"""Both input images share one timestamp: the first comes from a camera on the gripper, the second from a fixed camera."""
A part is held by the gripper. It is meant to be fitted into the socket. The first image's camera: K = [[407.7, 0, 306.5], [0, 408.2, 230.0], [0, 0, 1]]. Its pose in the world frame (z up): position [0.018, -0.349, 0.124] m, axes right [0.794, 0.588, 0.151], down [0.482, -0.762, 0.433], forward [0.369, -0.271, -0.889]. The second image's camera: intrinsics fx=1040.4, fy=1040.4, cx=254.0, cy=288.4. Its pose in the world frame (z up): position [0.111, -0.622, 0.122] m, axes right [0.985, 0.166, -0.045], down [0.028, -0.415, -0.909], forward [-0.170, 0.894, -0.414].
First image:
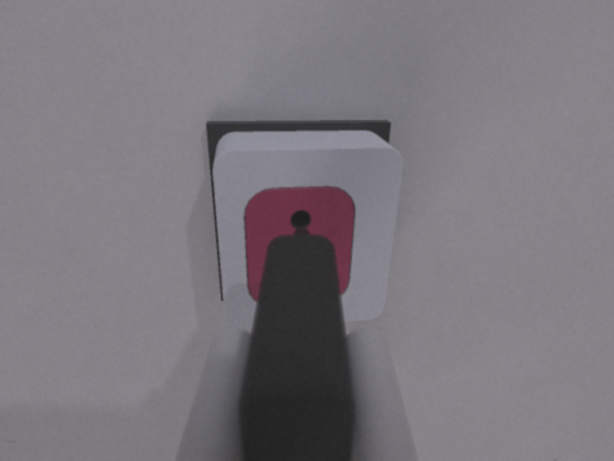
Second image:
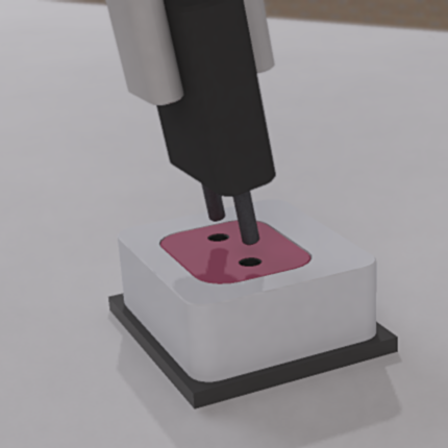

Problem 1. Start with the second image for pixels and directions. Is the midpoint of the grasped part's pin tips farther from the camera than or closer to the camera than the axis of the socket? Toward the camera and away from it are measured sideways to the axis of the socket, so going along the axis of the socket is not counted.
closer

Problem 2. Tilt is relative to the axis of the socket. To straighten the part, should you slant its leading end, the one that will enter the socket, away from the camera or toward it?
toward

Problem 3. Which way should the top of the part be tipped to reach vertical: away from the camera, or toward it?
away

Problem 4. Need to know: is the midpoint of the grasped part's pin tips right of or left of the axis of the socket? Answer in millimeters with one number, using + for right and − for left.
0.3

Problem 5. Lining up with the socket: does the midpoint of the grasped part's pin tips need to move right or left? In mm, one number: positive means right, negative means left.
-0.3
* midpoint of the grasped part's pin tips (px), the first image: (302, 265)
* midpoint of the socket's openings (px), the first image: (300, 250)
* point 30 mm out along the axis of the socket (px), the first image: (319, 316)
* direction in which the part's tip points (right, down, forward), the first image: [0.00, -0.43, 0.90]
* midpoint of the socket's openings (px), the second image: (233, 249)
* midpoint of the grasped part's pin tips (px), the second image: (234, 230)
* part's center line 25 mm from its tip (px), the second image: (213, 135)
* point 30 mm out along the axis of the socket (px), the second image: (227, 132)
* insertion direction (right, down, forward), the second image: [0.05, 0.91, 0.41]
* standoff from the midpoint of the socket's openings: 5.7 mm
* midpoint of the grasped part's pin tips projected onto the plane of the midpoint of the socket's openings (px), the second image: (235, 251)
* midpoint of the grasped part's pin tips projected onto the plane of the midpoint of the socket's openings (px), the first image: (299, 255)

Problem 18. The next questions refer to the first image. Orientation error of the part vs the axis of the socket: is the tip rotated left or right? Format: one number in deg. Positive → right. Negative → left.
8.4

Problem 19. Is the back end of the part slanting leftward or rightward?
It slants leftward.
